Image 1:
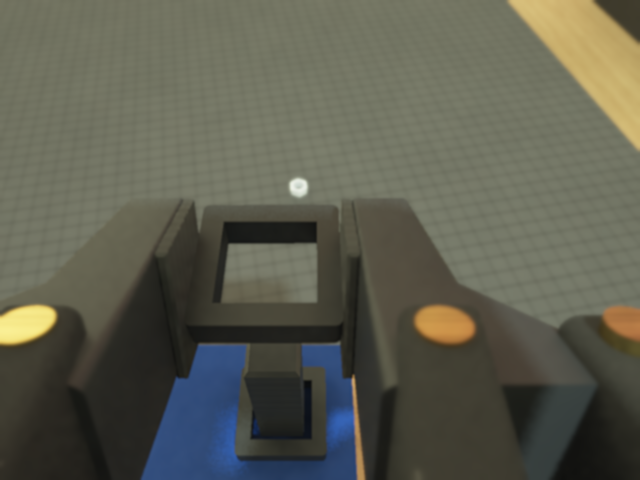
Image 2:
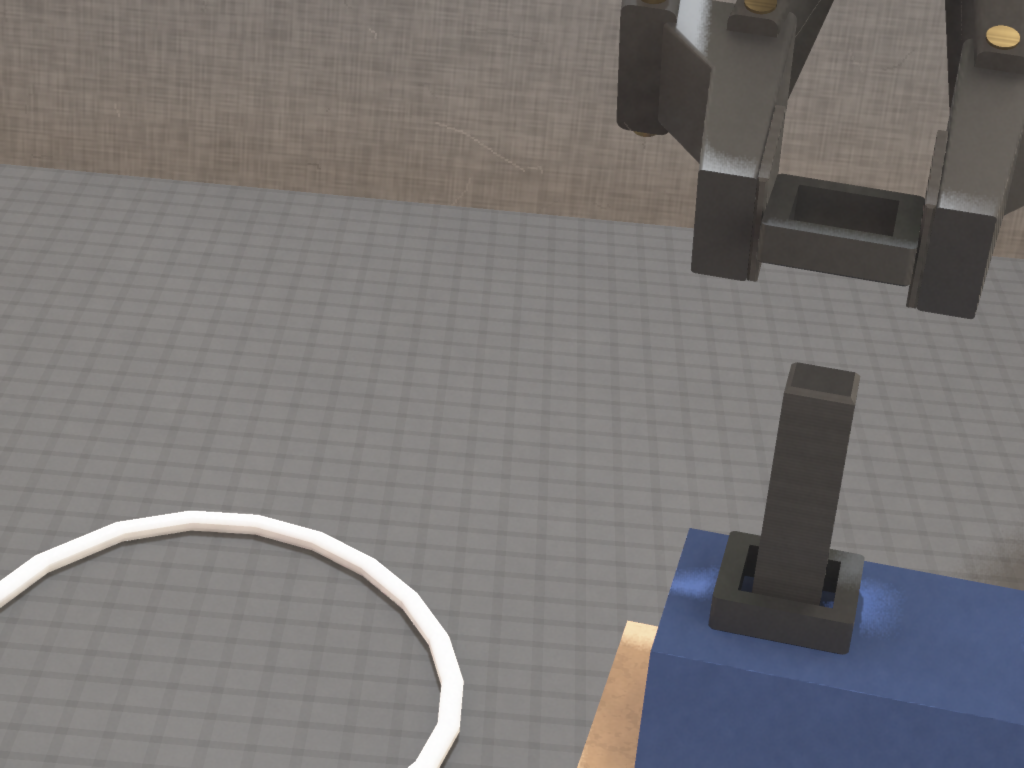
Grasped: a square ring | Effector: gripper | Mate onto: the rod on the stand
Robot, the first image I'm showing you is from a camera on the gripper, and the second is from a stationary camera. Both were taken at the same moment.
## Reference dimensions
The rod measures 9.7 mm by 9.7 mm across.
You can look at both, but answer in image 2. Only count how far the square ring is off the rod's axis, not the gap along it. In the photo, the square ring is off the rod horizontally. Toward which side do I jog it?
The right side
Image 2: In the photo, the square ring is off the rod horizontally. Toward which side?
The left side
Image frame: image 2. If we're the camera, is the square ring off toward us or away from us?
toward us
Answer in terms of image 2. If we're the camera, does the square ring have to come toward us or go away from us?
away from us
